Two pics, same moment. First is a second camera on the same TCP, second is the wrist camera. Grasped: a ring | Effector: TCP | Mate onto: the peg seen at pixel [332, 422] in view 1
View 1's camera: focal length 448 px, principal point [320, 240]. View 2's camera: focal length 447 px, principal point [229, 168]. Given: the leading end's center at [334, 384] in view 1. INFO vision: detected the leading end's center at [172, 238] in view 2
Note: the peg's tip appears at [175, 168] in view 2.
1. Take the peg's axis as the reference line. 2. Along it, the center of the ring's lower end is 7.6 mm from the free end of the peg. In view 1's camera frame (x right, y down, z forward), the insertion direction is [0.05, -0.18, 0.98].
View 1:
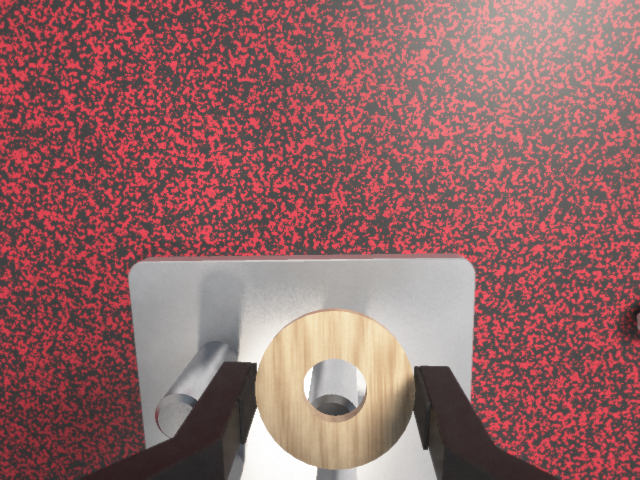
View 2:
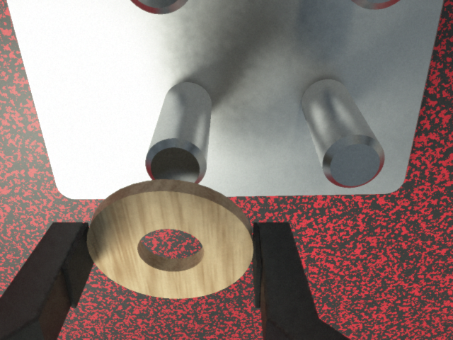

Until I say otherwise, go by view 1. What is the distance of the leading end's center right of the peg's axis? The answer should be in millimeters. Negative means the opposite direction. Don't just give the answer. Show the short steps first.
Leading end at [334, 384], peg at [332, 422]
Gap along the axis ≈ 7.6 mm
Pushed straight on, it lands at [335, 371]
Its miss has a component of 1.1 px right
Scale that way ≈ 3.64 px/mm
Offset = 1.1 / 3.64 = 0.3 mm
Final answer: +0.3

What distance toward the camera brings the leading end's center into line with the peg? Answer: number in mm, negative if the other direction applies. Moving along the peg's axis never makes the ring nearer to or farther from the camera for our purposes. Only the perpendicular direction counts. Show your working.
View 1: leading end at [334, 384], peg at [332, 422]
View 2: leading end at [172, 238], peg at [175, 168]
Let g be the gap along the axis, d the offset away from view 1's camera, and s the offset to the right in view 1
s ≈ 0.3 mm
In view 1 it looks -8.9 mm out along the axis: 0.54 g + 0.84 d = -8.9
In view 2 it looks 16.8 mm out along the axis: 0.53 g - 0.83 d + 0.16 s = 16.8
Solving: g = 7.5 mm, d = -15.4 mm
Final answer: -15.4

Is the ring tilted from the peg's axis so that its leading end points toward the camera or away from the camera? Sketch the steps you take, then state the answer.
If it were straight, the ring would be seen about 28° from end-on
It's seen about 19° from end-on
Its back end leans 28 - 19 = 9° toward the camera, so its leading end points away from the camera
Final answer: away

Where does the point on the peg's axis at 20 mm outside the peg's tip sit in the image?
[330, 471]

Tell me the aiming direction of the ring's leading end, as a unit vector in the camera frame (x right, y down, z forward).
[0.05, -0.02, 1.00]

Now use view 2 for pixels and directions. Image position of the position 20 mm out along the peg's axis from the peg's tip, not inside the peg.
[165, 220]

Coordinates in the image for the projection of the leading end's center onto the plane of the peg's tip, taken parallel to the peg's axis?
[175, 219]

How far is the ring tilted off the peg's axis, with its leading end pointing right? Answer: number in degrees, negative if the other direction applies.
-2

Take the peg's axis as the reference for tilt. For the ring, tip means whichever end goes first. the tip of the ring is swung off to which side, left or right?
left

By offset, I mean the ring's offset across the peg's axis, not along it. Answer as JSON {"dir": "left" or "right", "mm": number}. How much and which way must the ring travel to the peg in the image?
{"dir": "left", "mm": 2.3}
